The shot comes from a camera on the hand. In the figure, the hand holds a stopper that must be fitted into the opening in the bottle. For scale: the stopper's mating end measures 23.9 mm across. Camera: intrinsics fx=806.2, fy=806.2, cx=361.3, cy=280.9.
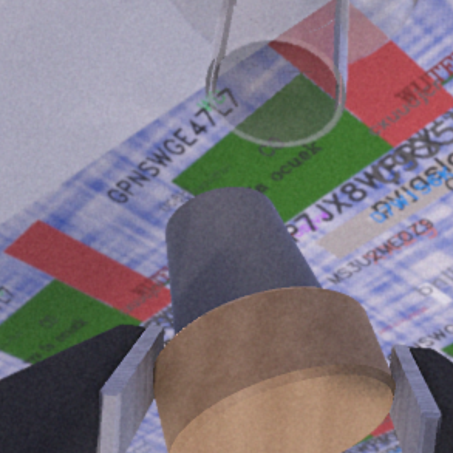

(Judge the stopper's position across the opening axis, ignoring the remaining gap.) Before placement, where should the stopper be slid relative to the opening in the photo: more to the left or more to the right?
It should be slid more to the right.

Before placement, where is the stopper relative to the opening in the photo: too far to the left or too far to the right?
It's too far to the left.

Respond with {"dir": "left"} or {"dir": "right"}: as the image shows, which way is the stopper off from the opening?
{"dir": "left"}

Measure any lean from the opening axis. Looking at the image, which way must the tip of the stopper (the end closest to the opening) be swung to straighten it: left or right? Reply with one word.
right

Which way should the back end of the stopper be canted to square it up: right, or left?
It should be canted left.

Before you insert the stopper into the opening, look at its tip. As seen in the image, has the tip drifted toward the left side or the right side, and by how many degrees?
The left side, 21 degrees
